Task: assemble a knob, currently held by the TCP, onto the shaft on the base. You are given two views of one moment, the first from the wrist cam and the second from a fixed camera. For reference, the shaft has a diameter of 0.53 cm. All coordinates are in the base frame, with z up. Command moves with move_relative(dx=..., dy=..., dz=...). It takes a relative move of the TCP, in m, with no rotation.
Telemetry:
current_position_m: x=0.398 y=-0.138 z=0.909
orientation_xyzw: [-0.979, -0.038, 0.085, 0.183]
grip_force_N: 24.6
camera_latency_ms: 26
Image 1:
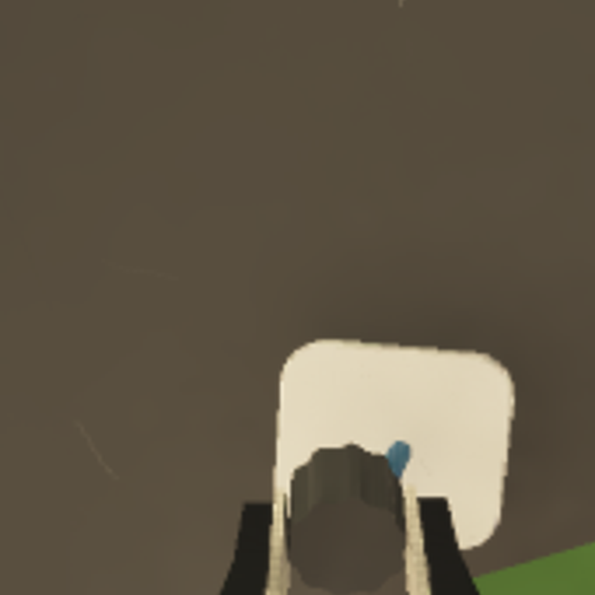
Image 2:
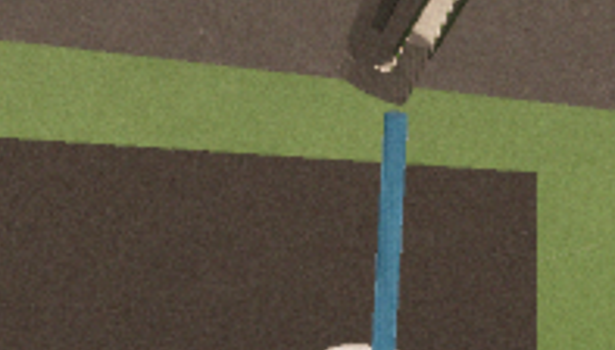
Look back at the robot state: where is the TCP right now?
x=0.398 y=-0.138 z=0.909
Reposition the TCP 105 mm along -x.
move_relative(dx=-0.105, dy=0.000, dz=0.000)
